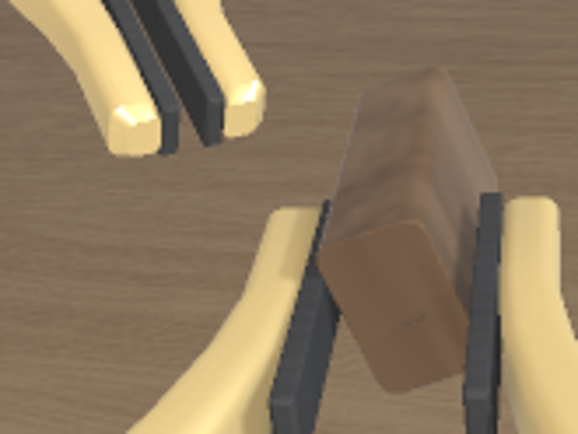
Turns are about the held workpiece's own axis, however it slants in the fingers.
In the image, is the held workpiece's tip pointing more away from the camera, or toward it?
away
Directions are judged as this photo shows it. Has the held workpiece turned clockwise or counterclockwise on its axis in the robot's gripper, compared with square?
counterclockwise
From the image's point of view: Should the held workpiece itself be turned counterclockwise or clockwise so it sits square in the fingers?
clockwise
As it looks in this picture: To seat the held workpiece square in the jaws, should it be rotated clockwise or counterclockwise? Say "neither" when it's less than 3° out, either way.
clockwise
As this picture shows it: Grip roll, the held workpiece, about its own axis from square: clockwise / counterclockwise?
counterclockwise
